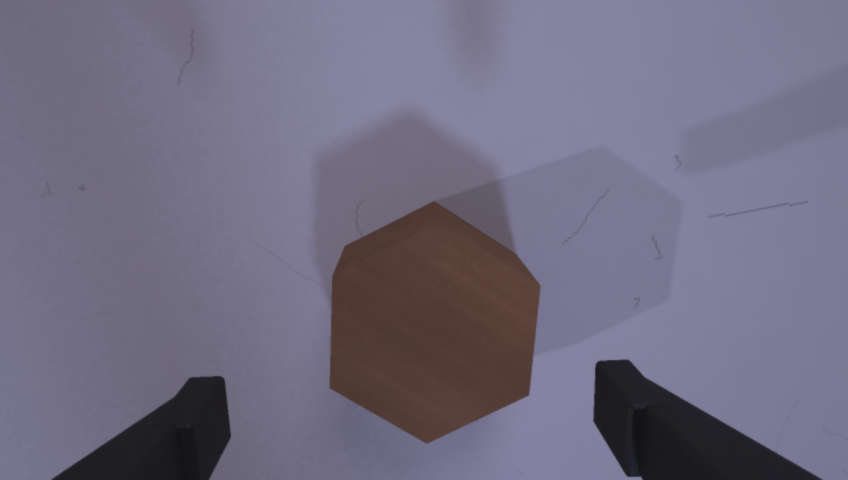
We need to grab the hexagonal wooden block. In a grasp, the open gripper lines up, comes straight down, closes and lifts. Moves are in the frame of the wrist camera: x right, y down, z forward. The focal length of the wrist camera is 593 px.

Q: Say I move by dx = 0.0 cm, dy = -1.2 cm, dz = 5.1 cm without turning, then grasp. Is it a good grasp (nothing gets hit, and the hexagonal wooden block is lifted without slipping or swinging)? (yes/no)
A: yes

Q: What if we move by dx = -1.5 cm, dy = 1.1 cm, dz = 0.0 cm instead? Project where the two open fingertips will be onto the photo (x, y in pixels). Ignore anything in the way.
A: [137, 474] and [503, 457]

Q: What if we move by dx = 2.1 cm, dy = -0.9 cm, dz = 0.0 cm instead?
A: [355, 350] and [718, 336]
